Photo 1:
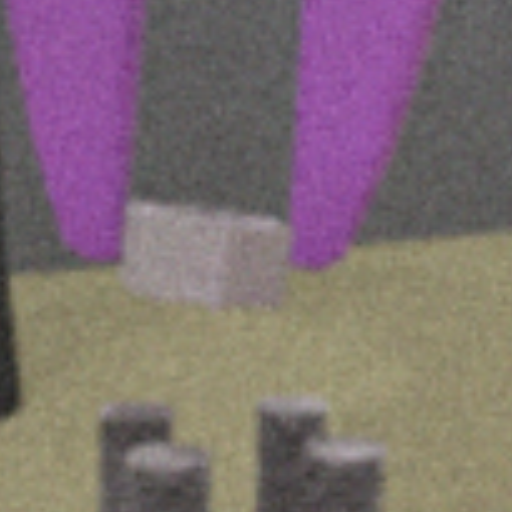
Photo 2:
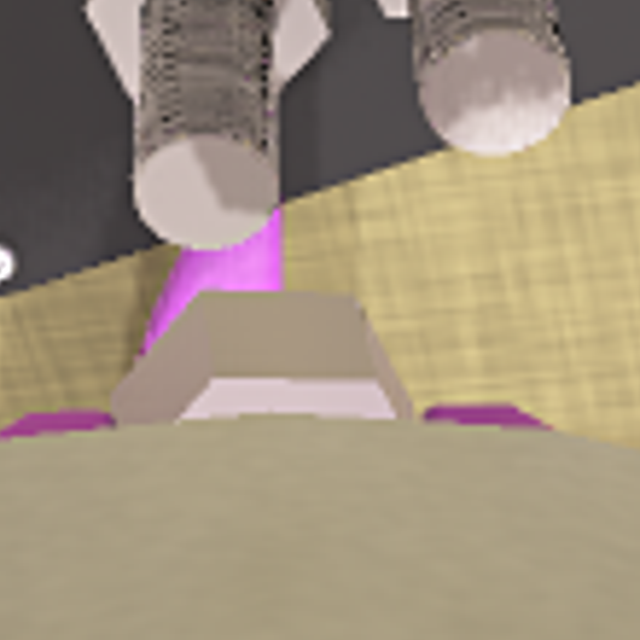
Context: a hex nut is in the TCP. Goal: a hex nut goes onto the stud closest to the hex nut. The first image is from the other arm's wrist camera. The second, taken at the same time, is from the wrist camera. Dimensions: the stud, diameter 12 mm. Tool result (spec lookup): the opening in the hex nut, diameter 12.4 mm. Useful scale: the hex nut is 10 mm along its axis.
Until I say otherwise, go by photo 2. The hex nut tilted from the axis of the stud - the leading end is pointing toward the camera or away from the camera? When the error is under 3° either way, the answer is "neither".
neither
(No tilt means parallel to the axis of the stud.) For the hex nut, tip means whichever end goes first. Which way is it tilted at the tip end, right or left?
left
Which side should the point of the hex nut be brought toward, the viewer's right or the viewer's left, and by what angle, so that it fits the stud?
The viewer's right, 6°
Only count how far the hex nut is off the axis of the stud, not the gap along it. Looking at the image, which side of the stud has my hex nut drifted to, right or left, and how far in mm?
Right, 4 mm
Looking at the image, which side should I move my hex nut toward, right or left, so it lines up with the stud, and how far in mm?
Left, 4 mm
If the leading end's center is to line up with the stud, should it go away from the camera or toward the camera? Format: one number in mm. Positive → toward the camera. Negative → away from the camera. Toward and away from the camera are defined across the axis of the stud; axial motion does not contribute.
+2
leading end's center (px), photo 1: (199, 294)
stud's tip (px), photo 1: (169, 453)
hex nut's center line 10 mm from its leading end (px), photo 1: (209, 217)
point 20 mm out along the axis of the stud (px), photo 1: (171, 305)
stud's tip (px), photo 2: (205, 194)
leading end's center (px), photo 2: (261, 395)
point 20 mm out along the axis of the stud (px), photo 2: (204, 354)
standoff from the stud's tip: 22 mm
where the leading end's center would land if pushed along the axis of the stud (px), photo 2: (257, 216)
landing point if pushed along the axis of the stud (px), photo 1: (197, 459)
